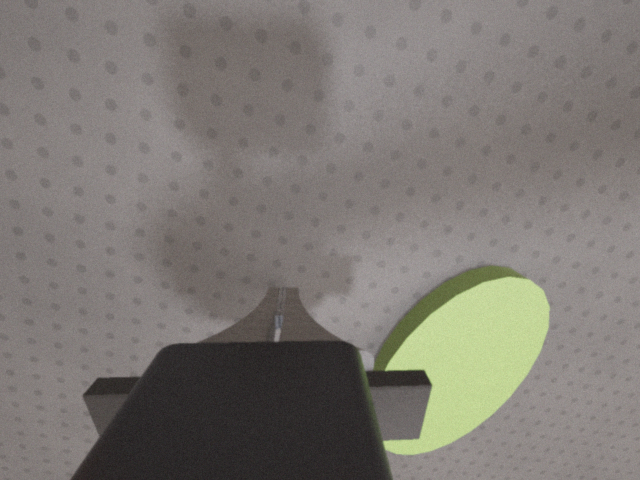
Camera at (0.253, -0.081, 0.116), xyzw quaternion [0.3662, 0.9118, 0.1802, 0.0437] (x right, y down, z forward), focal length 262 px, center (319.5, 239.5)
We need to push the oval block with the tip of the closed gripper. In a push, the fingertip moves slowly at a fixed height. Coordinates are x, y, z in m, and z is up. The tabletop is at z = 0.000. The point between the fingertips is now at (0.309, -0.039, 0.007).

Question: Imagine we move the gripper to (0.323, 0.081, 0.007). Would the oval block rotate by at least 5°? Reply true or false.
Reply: true

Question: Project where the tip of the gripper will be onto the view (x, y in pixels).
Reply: (407, 421)

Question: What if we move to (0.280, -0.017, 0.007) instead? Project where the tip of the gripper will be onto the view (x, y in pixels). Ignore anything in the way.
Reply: (357, 283)

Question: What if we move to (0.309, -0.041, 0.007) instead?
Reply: (279, 289)
